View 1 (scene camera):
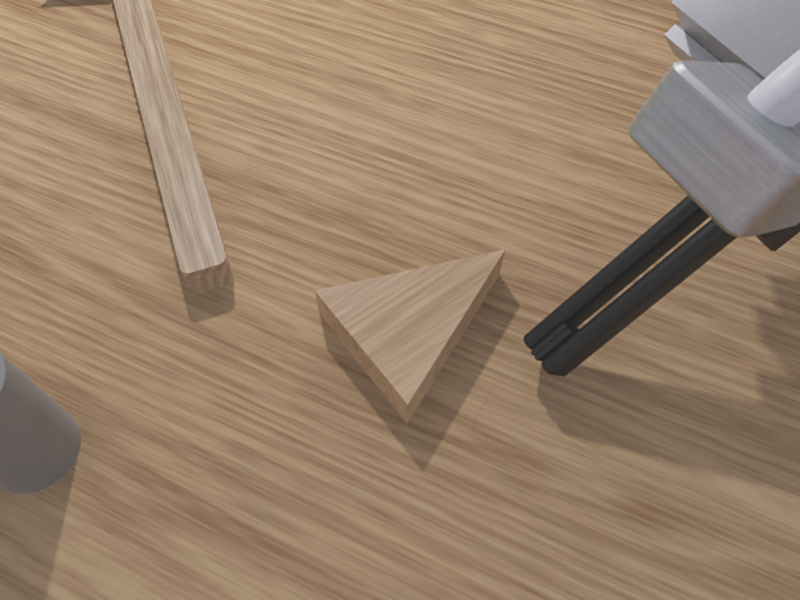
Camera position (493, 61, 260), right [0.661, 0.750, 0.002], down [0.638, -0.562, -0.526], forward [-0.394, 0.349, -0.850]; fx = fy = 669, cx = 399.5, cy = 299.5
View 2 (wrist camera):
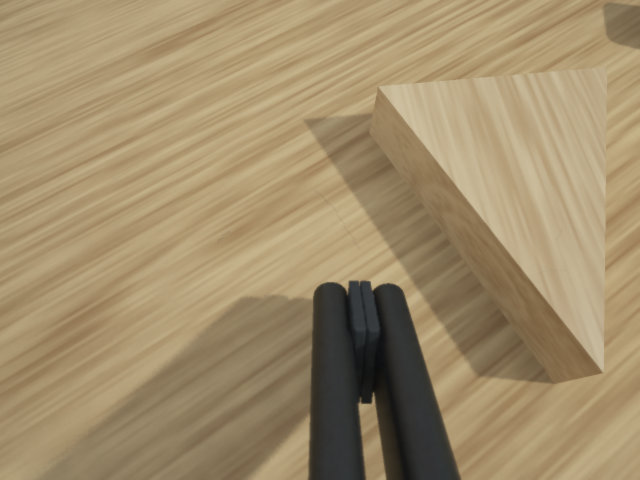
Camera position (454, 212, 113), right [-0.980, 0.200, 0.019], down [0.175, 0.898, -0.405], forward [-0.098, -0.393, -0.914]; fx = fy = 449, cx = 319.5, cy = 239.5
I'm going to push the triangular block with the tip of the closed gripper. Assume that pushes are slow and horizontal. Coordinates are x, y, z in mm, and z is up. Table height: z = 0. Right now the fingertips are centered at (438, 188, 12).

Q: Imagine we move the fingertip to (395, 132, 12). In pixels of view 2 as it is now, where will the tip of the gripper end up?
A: (457, 100)

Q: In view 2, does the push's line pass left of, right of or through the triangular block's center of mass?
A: Left of it

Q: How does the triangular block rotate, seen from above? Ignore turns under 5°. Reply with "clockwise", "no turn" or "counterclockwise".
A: clockwise
